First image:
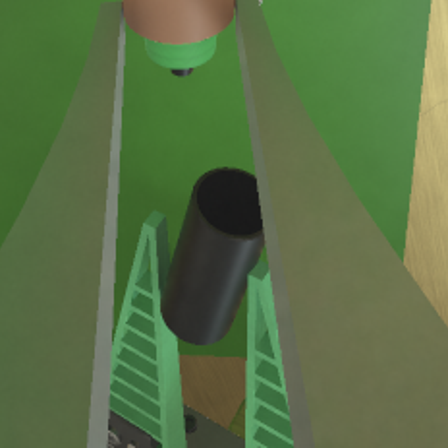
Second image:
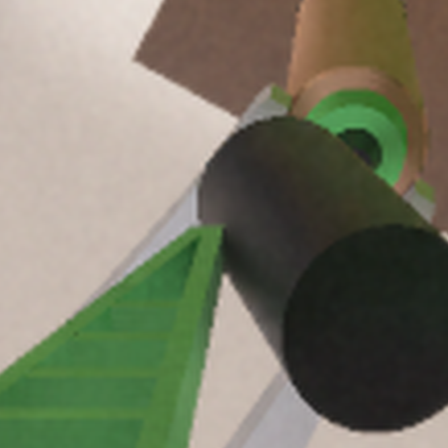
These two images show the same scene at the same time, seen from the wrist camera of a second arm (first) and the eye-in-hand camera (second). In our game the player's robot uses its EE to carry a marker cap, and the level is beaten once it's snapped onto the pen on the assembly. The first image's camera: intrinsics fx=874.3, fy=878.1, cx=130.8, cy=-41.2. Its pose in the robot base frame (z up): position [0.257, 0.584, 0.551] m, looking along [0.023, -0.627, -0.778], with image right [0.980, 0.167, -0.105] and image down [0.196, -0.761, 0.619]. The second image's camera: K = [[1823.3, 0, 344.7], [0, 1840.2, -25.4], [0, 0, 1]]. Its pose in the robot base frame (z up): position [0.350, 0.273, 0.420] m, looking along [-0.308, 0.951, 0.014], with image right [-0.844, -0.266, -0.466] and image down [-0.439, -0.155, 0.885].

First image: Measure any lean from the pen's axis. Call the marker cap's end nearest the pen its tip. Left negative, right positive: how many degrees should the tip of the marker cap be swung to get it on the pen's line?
-12°

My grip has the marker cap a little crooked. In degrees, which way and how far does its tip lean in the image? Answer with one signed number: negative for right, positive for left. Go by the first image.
-12°

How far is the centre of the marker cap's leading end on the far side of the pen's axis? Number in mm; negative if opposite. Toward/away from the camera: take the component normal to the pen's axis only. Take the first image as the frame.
0.0

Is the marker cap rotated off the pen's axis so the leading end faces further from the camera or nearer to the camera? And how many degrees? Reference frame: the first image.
Nearer, 7 degrees

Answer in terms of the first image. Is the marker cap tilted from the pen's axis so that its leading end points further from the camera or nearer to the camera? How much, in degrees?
Nearer, 7 degrees
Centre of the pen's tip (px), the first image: [181, 69]
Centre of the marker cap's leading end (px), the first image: [234, 202]
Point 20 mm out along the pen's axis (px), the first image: [185, 152]
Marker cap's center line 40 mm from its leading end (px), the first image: [197, 307]
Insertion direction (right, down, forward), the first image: [-0.07, -0.85, -0.53]
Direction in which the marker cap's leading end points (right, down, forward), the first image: [0.13, -0.76, -0.63]
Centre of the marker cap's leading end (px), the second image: [279, 199]
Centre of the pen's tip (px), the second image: [355, 164]
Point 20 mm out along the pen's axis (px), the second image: [356, 209]
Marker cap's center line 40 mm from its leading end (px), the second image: [384, 328]
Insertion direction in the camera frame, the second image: [0.00, -0.14, 0.99]
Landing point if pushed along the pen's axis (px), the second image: [289, 125]
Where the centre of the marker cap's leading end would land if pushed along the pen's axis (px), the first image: [233, 68]

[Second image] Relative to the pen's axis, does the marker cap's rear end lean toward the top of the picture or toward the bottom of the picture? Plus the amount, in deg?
0 degrees
